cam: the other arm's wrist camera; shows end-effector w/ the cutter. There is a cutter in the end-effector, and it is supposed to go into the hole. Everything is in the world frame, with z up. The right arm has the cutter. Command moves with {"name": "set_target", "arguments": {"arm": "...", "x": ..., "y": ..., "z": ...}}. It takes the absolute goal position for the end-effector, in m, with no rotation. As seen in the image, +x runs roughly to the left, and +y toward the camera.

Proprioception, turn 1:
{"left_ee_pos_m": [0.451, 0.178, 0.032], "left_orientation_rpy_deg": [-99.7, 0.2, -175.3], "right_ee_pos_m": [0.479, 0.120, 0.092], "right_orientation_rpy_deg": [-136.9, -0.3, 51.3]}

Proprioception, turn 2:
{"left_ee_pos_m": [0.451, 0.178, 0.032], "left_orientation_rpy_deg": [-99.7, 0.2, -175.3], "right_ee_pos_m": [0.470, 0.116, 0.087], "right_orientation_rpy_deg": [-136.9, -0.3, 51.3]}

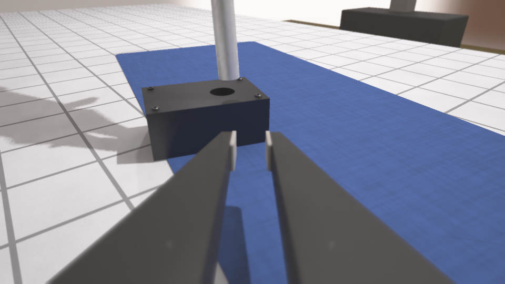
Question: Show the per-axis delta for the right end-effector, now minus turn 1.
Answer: [-0.009, -0.004, -0.005]
